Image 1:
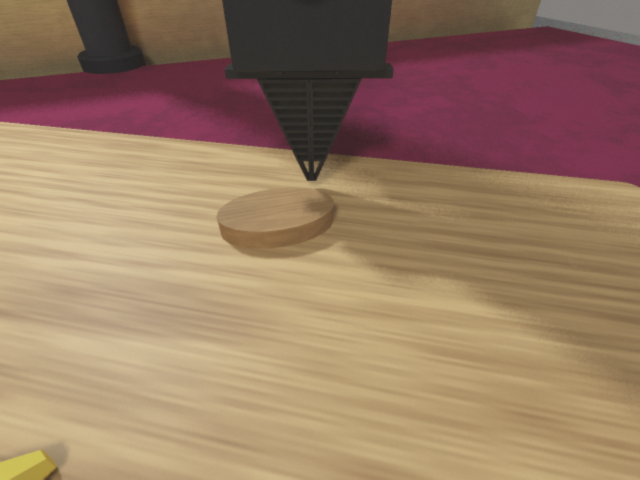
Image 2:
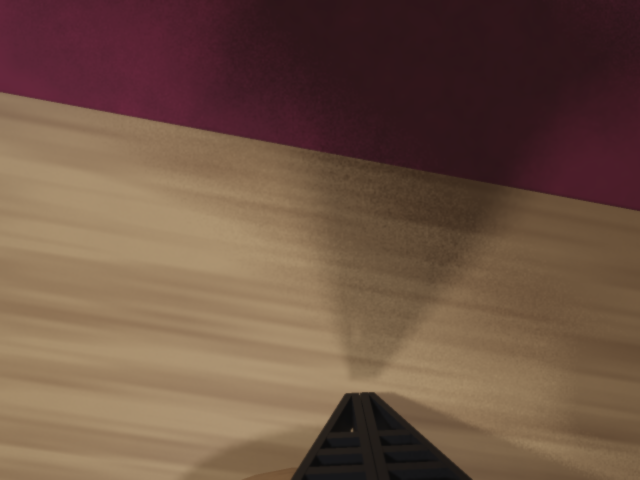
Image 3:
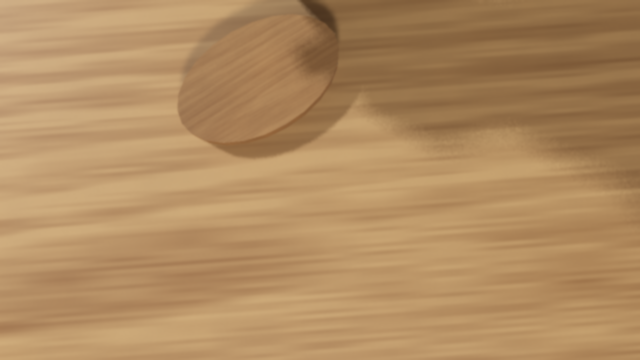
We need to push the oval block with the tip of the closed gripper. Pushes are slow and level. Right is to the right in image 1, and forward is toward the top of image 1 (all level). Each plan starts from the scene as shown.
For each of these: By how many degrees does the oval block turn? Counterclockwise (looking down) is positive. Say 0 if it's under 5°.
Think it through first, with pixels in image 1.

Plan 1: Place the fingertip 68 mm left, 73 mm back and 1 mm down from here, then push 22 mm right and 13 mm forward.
Center of mass: [277, 216]
Path: [199, 241] to [239, 228]
The line of the push goes through the center of mass.
That leaves almost no lever to turn it.
Answer: 0

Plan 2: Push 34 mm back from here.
Center of mass: [277, 216]
Path: [311, 177] to [311, 203]
Looking along the push, its line passes 22 mm left of the center of mass.
Pushing on the left turns it clockwise.
Answer: -15

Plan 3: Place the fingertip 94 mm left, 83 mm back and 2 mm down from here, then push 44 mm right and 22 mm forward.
Center of mass: [277, 216]
Path: [151, 252] to [232, 229]
The line of the push goes through the center of mass.
That leaves almost no lever to turn it.
Answer: 0

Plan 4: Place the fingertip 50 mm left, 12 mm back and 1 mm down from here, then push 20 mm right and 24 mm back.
Center of mass: [277, 216]
Path: [243, 187] to [266, 205]
Looking along the push, its line passes 1 mm left of the center of mass.
That leaves almost no lever to turn it.
Answer: 0

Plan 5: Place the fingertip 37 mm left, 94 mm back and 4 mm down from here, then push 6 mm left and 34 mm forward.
Center of mass: [277, 216]
Path: [243, 269] to [243, 231]
Looking along the push, its line passes 23 mm left of the center of mass.
Pushing on the left turns it clockwise.
Answer: -16

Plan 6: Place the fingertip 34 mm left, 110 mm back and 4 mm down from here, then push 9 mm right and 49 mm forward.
Center of mass: [277, 216]
Path: [244, 290] to [271, 232]
The line of the push goes through the center of mass.
That leaves almost no lever to turn it.
Answer: 0

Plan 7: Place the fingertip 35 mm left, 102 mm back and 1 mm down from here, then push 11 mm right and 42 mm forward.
Center of mass: [277, 216]
Path: [245, 275] to [273, 227]
Looking along the push, its line passes 2 mm right of the center of mass.
That leaves almost no lever to turn it.
Answer: 0
